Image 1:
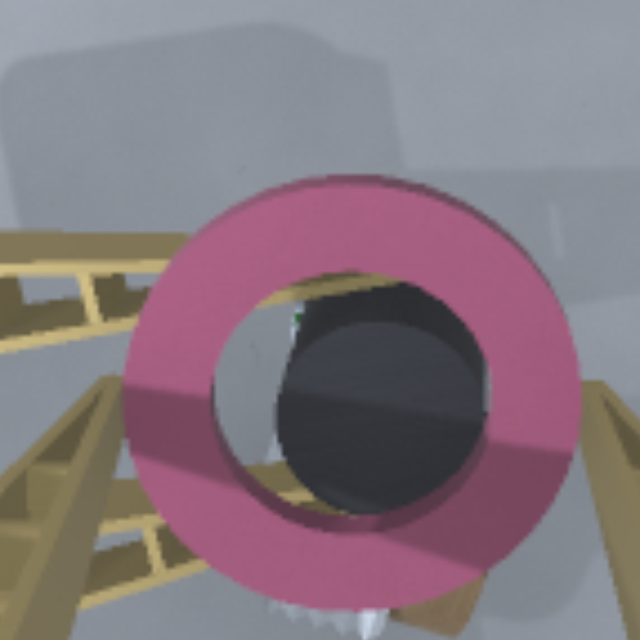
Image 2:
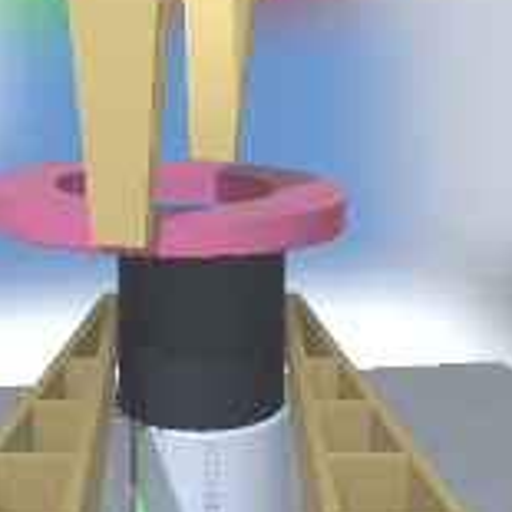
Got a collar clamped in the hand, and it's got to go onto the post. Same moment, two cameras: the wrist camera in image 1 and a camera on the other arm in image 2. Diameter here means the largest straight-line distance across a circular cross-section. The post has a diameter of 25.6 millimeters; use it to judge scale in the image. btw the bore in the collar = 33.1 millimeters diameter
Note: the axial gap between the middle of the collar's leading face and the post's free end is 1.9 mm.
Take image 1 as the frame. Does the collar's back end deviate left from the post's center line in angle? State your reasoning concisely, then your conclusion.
Leading end at (352, 389)
10 mm back along its center line: (352, 423)
If it were straight, that would be at (346, 421)
The difference has a component of 5.6 px right
At about 8.8 px/mm, that's 5.6 / 8.8 = 0.6 mm
Its back end leans asin(0.6 / 10) = 3° that way, so its leading end points left
So: no

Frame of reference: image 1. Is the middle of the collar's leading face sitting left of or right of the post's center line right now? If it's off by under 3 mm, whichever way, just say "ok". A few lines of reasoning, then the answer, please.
Leading end at (352, 389), post at (380, 421)
Gap along the axis ≈ 1.9 mm
Pushed straight on, it lands at (353, 383)
Its miss has a component of 32.5 px left
Scale that way ≈ 8.3 px/mm
Offset = 32.5 / 8.3 = 3.9 mm
So: left

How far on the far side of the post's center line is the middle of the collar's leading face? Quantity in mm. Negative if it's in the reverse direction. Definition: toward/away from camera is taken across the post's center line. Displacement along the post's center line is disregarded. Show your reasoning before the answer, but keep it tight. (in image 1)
Image 1: leading end at (352, 389), post at (380, 421)
Image 2: leading end at (165, 217), post at (201, 226)
Let g be the gap along the axis, d the offset away from image 1's camera, and s the offset to the right in image 1
s ≈ -3.9 mm
In image 1 it looks -3.3 mm out along the axis: 0.38 g + 0.92 d + 0.02 s = -3.3
In image 2 it looks 1.3 mm out along the axis: 0.97 g - 0.09 d + 0.24 s = 1.3
Solving: g = 1.9 mm, d = -4.3 mm
So: -4.3
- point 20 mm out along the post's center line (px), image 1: (371, 491)
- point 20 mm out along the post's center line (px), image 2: (201, 94)
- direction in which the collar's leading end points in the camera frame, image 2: [-0.03, 0.99, 0.15]
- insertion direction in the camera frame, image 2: [0.00, 0.98, 0.20]
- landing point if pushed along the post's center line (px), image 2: (165, 229)

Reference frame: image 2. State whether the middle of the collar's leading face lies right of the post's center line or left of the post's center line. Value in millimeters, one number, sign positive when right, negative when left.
-5.4

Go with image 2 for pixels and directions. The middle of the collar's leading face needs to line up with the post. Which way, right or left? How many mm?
right, 5.4 mm
